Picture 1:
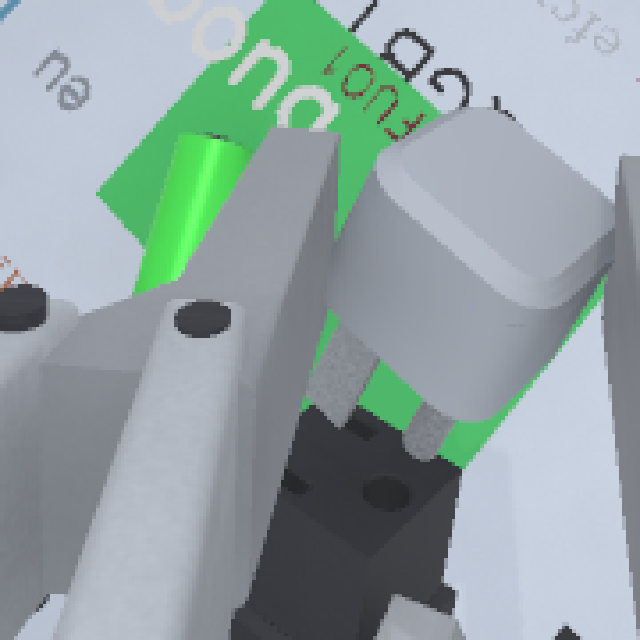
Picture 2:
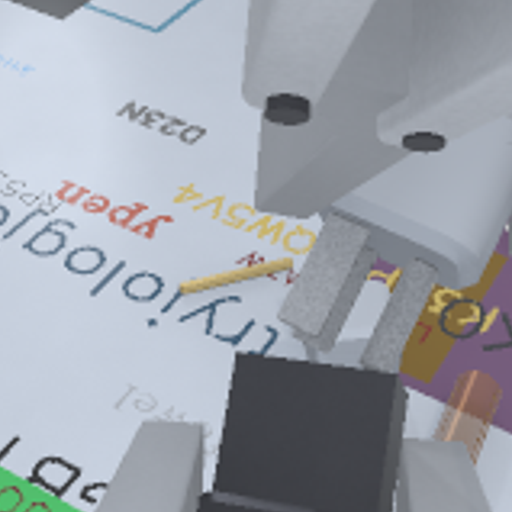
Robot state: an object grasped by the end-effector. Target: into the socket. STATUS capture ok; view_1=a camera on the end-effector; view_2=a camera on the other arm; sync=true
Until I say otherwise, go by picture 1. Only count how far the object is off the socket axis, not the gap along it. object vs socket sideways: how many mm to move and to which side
3.3 mm, left
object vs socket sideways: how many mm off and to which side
3.3 mm, right
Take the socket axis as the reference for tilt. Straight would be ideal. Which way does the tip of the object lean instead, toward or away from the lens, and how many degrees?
Away from the lens, 10°
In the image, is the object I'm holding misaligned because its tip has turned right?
No
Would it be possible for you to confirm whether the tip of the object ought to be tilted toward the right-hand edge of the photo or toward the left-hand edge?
It ought to be tilted toward the right-hand edge.
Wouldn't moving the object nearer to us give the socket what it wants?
Yes
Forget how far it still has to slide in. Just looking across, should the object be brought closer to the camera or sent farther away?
closer
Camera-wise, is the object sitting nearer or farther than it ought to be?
farther
